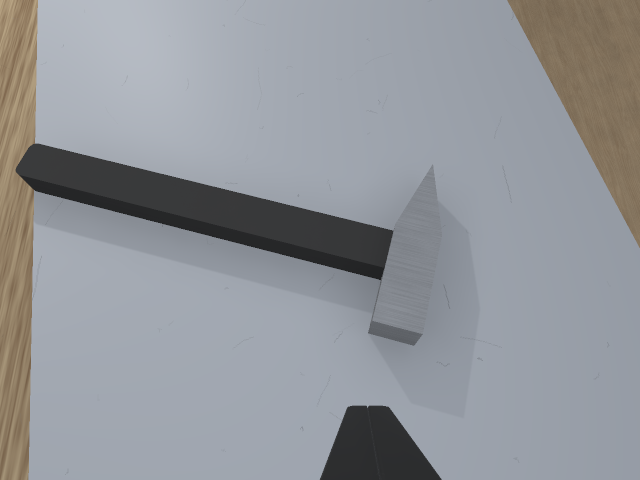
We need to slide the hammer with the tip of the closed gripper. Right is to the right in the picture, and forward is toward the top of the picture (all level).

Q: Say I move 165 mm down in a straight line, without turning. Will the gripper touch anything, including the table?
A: No.
